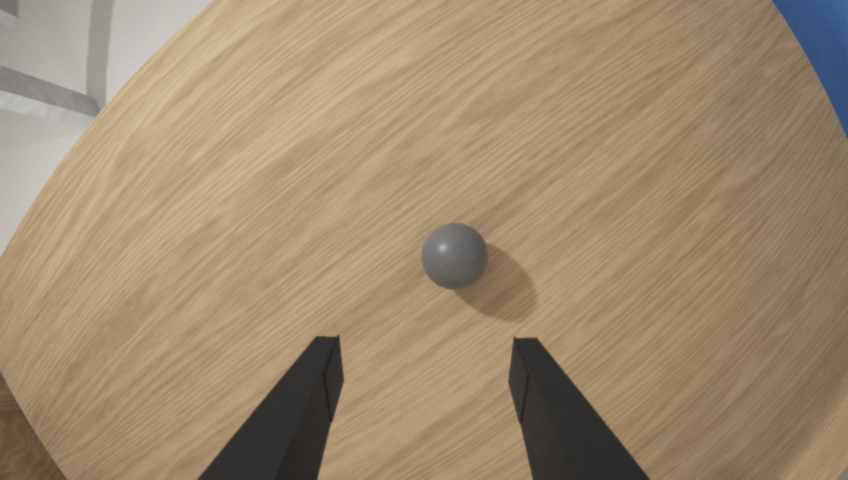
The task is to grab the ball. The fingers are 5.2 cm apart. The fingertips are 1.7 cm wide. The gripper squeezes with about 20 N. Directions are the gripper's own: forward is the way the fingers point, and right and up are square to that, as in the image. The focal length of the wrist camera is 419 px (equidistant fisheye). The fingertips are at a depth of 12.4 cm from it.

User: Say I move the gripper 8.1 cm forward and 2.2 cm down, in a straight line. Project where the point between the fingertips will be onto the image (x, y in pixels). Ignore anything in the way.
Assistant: [426, 306]

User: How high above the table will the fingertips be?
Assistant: 5.2 cm

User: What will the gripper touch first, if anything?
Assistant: Nothing
